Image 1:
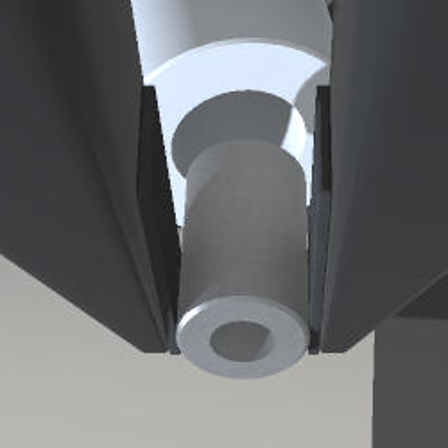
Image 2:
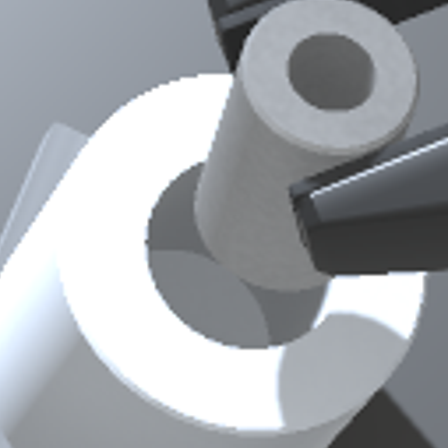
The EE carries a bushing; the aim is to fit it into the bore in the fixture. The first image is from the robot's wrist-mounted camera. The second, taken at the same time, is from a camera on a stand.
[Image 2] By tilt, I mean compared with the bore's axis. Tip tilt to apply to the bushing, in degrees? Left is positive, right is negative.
+4°
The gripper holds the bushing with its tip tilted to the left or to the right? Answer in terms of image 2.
The tip is tilted to the right.
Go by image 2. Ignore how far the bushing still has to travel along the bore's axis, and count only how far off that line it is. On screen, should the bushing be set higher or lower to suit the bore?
lower
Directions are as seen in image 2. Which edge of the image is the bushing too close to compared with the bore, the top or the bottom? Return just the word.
top
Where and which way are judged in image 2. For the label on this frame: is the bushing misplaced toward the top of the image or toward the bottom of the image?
Top
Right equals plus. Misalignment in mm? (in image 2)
0.8 mm
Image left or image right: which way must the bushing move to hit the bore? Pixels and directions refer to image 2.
Image left
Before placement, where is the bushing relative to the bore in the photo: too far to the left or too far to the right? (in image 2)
It's too far to the right.
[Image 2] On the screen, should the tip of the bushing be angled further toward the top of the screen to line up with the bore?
Yes
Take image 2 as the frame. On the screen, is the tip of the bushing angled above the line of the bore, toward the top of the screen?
No
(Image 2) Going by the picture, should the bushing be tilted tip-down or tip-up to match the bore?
tip-up
